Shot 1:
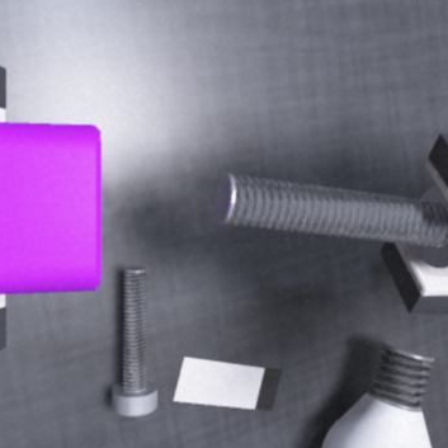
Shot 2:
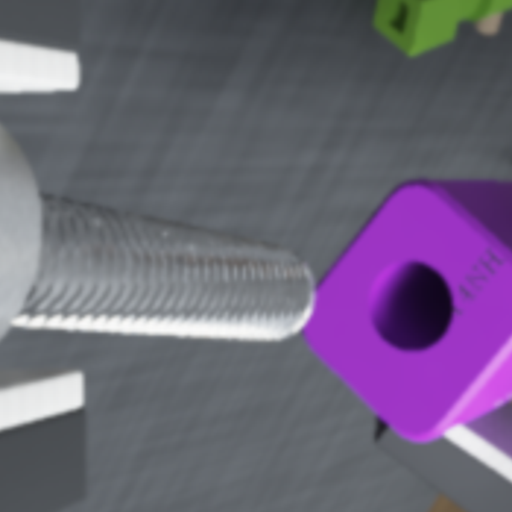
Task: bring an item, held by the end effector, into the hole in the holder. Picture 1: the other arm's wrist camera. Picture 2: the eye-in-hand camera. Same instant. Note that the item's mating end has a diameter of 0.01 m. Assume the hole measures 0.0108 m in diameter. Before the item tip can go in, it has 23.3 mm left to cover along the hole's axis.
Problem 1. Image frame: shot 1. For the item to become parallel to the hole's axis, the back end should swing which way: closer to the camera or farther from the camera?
Closer

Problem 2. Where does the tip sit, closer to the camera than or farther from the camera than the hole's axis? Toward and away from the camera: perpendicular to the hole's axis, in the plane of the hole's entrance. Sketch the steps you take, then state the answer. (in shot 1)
Shot 1: tip at (222, 198), hole at (98, 207)
Shot 2: tip at (272, 293), hole at (411, 306)
Let g be the gap along the axis, d the offset away from shot 1's camera, and s the offset downward in shot 1
s ≈ -1.5 mm
In shot 1 it looks 23.1 mm out along the axis: 1.0 g - 0.04 d = 23.1
In shot 2 it looks -4.4 mm across the axis (down is positive): -0.81 d - 0.58 s = -4.4
Solving: g = 23.4 mm, d = 6.5 mm
=> Farther
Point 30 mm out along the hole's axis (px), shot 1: (267, 206)
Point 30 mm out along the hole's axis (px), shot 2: (295, 333)
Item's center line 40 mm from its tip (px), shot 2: (21, 256)
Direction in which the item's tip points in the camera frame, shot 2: [0.24, 0.16, 0.96]
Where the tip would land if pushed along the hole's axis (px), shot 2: (364, 278)
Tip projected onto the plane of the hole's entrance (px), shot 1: (96, 198)
